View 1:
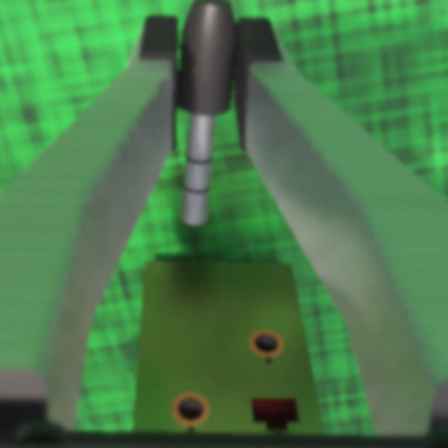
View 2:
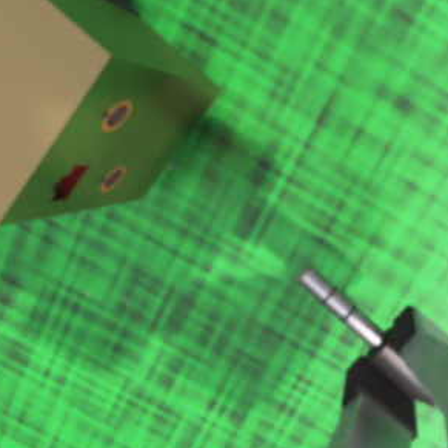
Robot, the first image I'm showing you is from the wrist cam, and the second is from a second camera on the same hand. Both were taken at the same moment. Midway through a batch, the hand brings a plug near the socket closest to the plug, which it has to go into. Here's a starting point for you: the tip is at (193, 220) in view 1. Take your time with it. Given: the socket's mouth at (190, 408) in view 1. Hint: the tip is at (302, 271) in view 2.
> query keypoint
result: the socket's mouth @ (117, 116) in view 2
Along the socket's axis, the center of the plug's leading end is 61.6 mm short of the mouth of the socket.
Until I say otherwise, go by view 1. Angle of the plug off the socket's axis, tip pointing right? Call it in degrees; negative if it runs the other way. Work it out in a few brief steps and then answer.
Tip at (193, 220)
50 mm back along its center line: (210, 20)
If it were straight, that would be at (198, 27)
The difference has a component of 12.6 px right
At about 4.61 px/mm, that's 12.6 / 4.61 = 2.7 mm
Its tail end leans asin(2.7 / 50) = 3° that way, so its tip points left
Answer: -3

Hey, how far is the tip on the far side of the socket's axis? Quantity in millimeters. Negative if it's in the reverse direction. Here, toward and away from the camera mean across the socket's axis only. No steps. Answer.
-0.4

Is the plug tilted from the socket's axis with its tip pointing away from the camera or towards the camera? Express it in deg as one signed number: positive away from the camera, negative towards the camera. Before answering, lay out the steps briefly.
If it were straight, the plug would be seen about 52° from end-on
It's seen about 57° from end-on
Its tail end leans 57 - 52 = 5° away from the camera, so its tip points towards the camera
Answer: -5
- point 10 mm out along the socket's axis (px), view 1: (191, 381)
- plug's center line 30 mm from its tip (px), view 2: (380, 342)
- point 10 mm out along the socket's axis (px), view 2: (148, 142)
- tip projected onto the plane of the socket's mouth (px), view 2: (117, 114)
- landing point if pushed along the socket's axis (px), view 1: (188, 410)

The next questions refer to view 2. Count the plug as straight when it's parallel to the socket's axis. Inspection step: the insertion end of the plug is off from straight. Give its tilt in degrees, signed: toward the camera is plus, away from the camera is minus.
6°
